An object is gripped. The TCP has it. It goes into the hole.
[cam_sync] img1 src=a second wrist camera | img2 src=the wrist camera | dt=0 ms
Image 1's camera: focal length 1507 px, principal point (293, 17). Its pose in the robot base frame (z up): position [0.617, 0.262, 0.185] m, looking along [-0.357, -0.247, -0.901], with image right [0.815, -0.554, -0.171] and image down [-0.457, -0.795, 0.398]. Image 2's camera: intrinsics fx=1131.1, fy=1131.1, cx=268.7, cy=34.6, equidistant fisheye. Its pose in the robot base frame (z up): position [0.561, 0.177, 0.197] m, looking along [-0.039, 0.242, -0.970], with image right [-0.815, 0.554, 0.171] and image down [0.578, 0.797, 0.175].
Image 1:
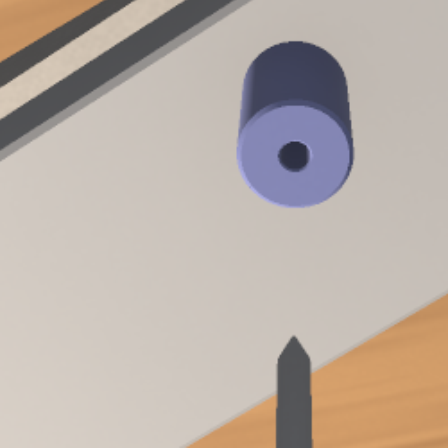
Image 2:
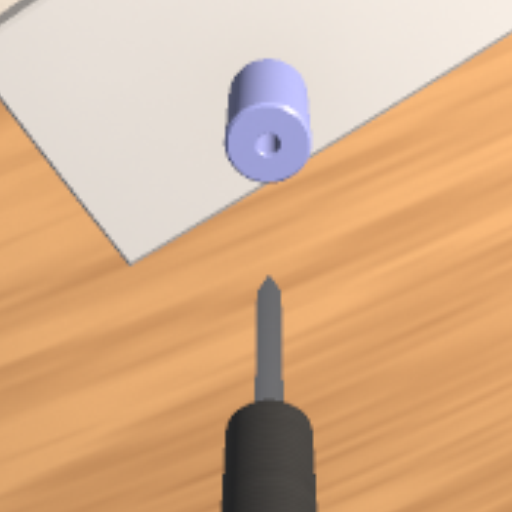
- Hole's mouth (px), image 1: (295, 156)
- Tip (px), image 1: (293, 337)
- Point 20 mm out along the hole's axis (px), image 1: (295, 257)
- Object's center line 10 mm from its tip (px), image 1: (293, 418)
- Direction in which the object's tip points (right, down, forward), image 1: [0.00, -0.30, 0.95]
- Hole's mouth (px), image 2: (268, 144)
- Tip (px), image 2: (269, 277)
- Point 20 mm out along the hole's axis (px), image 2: (267, 219)
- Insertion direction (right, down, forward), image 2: [0.00, -0.29, 0.96]
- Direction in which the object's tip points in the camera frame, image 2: [0.00, -0.29, 0.96]
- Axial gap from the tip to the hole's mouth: 32.2 mm
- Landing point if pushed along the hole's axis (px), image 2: (269, 144)
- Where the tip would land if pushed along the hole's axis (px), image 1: (293, 156)

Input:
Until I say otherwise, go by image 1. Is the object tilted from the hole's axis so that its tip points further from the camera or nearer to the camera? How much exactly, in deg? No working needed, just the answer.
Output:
0 deg
